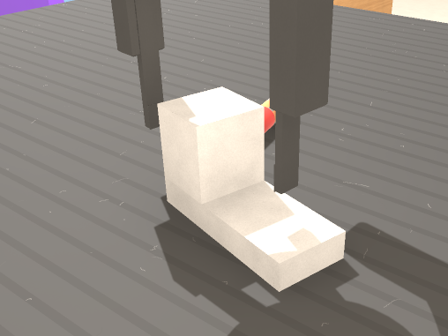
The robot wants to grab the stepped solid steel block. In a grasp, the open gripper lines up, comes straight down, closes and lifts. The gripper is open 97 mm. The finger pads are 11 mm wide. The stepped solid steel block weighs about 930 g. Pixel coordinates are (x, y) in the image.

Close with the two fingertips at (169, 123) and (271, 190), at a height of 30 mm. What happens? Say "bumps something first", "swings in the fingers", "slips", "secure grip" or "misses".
secure grip
